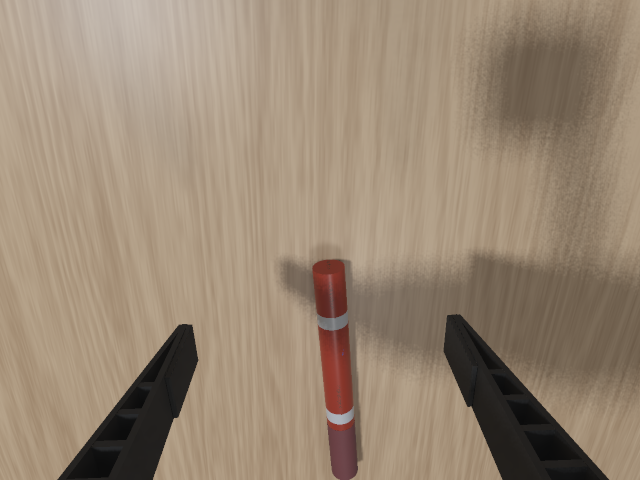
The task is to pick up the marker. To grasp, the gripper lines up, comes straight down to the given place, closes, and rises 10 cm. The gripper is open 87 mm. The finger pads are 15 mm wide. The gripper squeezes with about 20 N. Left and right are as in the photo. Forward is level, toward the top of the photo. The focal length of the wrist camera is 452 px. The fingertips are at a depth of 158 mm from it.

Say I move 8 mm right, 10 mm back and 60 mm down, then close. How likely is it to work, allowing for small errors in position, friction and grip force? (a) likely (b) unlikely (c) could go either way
b

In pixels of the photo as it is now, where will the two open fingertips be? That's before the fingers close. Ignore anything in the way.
(244, 283) and (425, 276)

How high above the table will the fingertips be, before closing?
15 mm

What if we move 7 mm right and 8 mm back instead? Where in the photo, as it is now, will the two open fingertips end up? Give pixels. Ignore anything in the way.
(218, 361) and (462, 352)

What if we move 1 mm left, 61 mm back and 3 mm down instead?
(211, 459) and (423, 451)
